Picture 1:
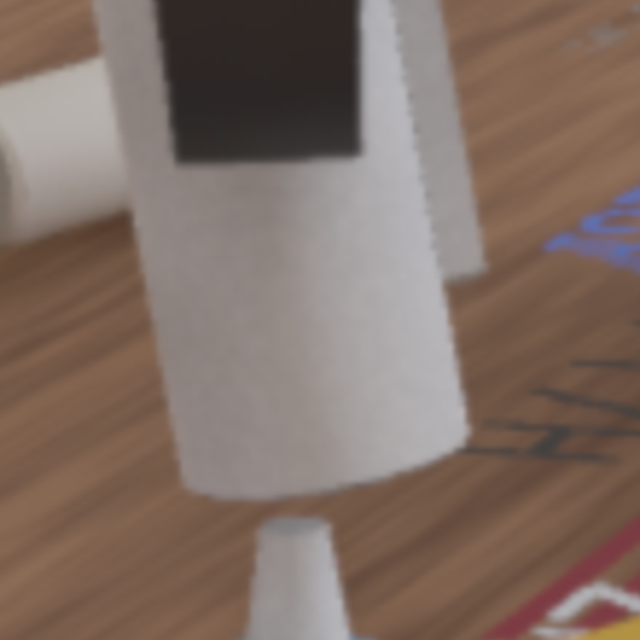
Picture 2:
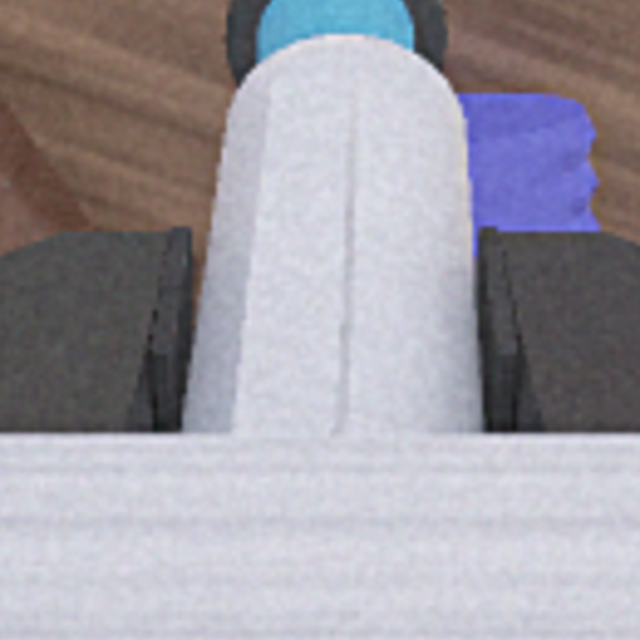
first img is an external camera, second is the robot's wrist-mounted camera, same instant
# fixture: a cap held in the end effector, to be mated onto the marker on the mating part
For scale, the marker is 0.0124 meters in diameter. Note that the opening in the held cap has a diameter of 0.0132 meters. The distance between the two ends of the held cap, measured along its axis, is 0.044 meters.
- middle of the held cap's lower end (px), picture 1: (326, 461)
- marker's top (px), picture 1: (293, 525)
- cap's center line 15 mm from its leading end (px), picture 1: (278, 201)
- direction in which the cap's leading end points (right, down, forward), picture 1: [0.20, 0.95, 0.23]
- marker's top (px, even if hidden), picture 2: (336, 142)
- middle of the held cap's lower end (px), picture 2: (345, 138)
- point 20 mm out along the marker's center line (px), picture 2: (336, 272)
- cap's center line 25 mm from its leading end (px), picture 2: (335, 368)
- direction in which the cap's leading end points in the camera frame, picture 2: [0.03, -0.52, 0.85]
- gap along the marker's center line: 3.8 mm
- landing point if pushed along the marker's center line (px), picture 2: (345, 116)
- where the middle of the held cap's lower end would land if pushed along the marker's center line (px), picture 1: (328, 527)
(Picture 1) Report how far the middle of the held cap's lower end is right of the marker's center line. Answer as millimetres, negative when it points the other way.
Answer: 1.9
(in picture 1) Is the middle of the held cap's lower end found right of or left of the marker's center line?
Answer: right
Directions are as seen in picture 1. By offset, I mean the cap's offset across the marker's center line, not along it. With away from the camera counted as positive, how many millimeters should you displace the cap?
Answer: 0.7 mm
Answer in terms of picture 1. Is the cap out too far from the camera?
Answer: No
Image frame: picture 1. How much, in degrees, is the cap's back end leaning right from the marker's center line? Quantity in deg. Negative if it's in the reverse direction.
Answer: -8
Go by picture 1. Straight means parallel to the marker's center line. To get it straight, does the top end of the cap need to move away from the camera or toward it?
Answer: Toward
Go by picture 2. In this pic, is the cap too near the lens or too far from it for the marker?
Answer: Too near
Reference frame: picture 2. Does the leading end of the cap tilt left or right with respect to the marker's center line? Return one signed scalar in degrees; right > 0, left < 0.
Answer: 2
